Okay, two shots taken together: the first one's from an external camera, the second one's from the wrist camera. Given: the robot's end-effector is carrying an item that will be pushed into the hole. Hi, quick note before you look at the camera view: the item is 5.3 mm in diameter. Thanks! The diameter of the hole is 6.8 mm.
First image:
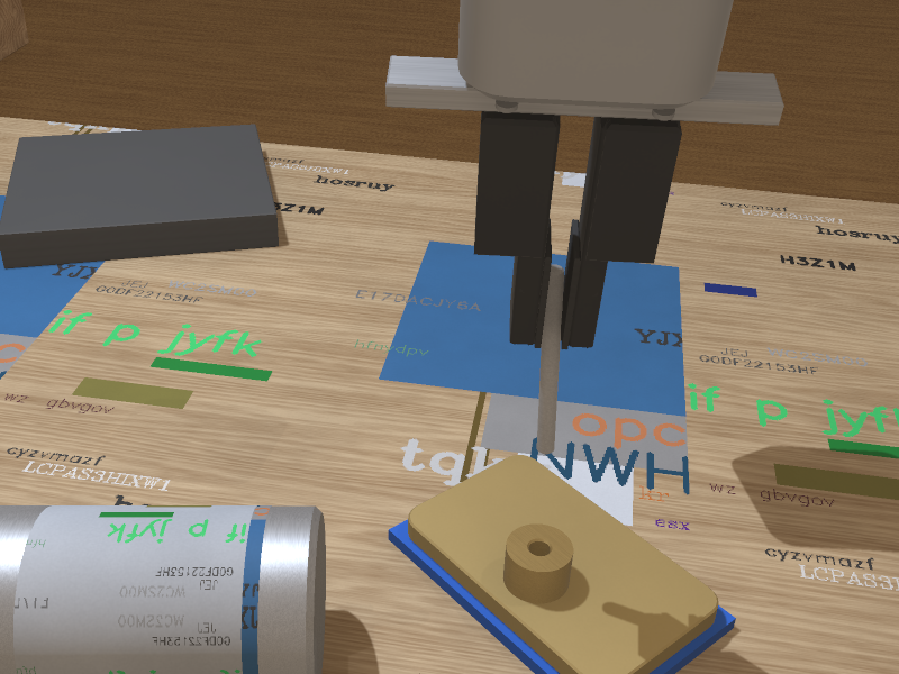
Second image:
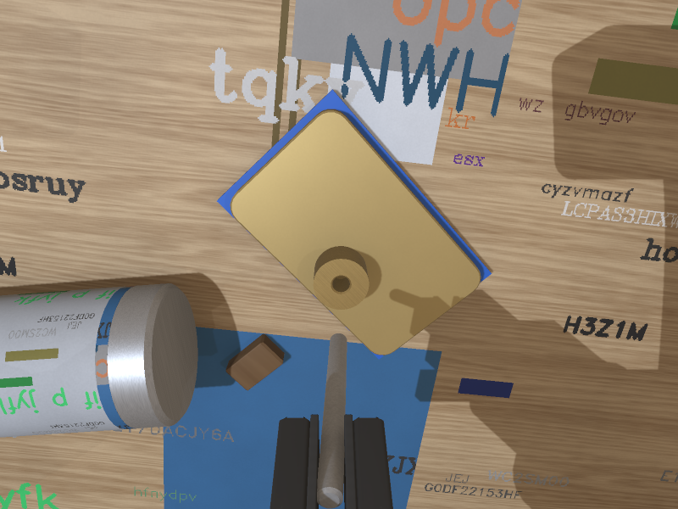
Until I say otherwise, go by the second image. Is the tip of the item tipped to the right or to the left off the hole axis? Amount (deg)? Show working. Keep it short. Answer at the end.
Tip at (338, 339)
50 mm back along its center line: (331, 457)
If it were straight, that would be at (342, 462)
The difference has a component of 9.9 px to the left
At about 4.69 px/mm, that's 9.9 / 4.69 = 2.1 mm
Its tail end leans asin(2.1 / 50) = 2° that way, so its tip points to the right
Answer: right, 2 degrees
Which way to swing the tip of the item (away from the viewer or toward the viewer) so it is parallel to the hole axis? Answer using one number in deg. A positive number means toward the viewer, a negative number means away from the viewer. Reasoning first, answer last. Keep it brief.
Tip at (338, 339)
50 mm back along its center line: (331, 457)
If it were straight, that would be at (342, 462)
The difference has a component of 5.5 px toward the viewer
At about 3.68 px/mm, that's 5.5 / 3.68 = 1.5 mm
Its tail end leans asin(1.5 / 50) = 2° that way, so its tip points away from the viewer
Answer: 2
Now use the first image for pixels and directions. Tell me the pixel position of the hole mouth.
(539, 547)
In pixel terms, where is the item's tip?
(545, 450)
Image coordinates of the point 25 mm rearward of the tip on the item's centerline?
(548, 380)
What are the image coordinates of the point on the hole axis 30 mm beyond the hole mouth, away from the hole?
(547, 475)
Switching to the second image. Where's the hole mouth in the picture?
(341, 284)
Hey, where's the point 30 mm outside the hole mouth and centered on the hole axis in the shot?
(342, 323)
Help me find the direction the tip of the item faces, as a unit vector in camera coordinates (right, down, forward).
[0.04, -0.33, 0.94]
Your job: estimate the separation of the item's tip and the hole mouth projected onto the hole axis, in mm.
39.9 mm
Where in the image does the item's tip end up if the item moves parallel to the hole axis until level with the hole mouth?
(337, 285)
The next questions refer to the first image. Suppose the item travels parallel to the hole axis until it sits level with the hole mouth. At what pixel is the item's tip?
(534, 547)
